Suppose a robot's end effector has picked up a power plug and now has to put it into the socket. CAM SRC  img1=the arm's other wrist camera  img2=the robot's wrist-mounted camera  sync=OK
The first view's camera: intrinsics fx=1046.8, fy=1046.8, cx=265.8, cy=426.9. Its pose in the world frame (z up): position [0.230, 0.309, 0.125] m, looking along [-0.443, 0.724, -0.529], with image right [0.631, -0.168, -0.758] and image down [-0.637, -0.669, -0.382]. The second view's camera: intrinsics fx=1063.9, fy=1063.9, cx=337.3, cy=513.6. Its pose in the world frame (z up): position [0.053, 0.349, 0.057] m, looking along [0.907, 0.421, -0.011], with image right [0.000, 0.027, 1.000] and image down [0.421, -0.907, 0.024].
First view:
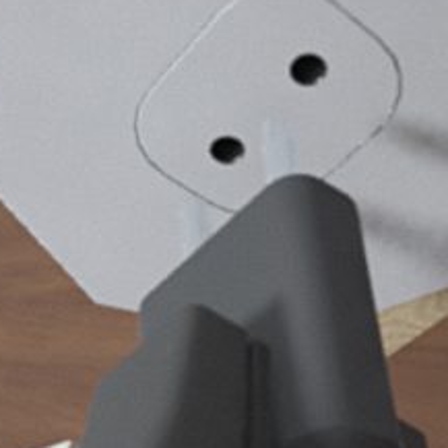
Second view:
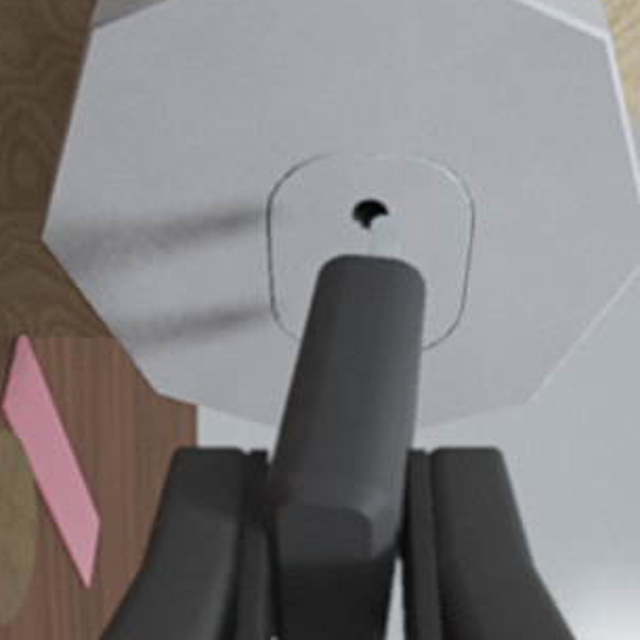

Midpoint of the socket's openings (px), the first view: [266, 111]
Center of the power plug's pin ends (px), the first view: [233, 167]
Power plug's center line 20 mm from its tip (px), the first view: [244, 270]
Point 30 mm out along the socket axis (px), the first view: [270, 248]
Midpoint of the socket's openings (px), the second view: [368, 264]
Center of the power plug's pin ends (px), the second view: [384, 280]
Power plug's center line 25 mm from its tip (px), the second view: [362, 395]
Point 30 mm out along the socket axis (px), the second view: [366, 398]
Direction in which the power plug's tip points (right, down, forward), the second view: [0.14, -0.76, 0.63]
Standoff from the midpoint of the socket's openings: 10 mm
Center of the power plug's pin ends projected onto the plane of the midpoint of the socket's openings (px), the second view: [384, 238]
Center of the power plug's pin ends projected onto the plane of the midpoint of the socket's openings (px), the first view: [233, 124]

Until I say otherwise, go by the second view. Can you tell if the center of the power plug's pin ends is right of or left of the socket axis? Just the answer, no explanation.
Right

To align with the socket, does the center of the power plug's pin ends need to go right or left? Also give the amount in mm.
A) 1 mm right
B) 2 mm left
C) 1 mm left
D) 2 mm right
B

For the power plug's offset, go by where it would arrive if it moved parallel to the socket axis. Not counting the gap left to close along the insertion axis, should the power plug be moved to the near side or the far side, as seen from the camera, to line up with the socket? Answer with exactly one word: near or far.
far

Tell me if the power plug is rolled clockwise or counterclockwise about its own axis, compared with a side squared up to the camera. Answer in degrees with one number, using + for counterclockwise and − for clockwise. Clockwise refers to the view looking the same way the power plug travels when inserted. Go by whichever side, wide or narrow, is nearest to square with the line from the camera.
6

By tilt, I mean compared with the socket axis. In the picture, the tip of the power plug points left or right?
right

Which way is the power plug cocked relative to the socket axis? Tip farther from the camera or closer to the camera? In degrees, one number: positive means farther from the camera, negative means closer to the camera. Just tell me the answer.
1

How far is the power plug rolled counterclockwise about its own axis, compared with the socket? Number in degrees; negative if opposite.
0
